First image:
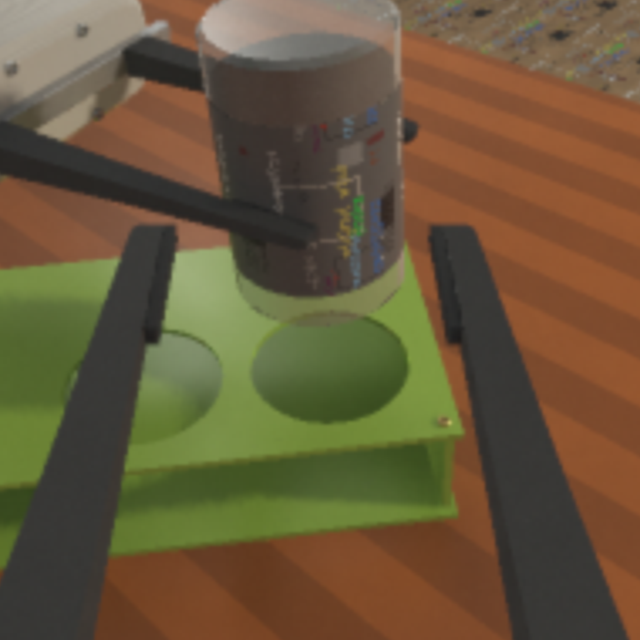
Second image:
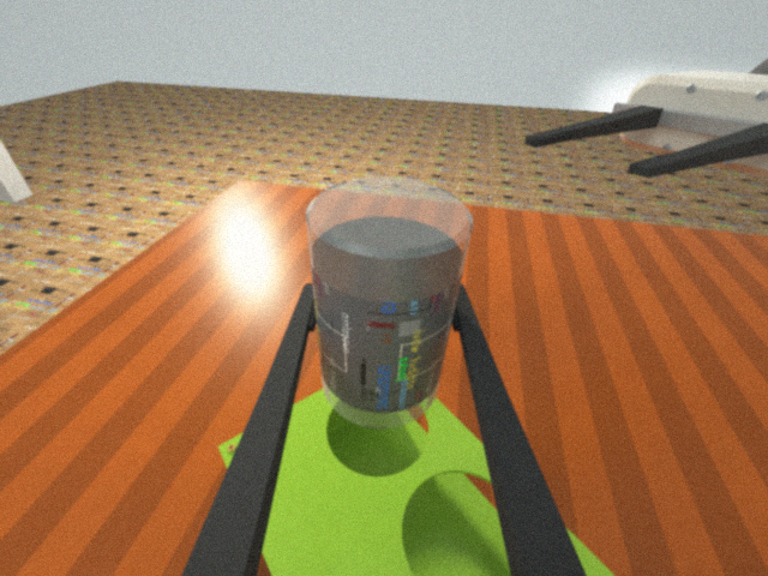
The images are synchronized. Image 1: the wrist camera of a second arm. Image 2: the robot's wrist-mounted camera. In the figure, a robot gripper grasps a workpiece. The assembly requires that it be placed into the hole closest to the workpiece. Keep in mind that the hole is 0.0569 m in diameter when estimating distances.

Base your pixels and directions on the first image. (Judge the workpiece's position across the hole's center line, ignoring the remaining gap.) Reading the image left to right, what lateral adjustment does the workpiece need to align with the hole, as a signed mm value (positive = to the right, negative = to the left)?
+1 mm

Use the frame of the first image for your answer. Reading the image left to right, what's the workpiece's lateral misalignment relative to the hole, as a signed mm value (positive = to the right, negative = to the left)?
-1 mm

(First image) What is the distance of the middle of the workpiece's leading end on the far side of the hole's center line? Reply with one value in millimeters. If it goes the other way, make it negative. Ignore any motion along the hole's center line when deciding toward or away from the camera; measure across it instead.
0
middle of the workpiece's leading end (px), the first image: (320, 273)
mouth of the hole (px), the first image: (329, 363)
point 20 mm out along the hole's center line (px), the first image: (327, 321)
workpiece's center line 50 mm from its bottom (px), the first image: (308, 144)
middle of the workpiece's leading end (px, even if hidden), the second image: (380, 378)
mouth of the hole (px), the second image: (377, 425)
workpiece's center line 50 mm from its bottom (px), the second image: (384, 300)
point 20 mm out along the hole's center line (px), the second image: (378, 403)
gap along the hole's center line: 42 mm
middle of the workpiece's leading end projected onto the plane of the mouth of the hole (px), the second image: (379, 426)
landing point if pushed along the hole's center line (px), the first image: (325, 364)
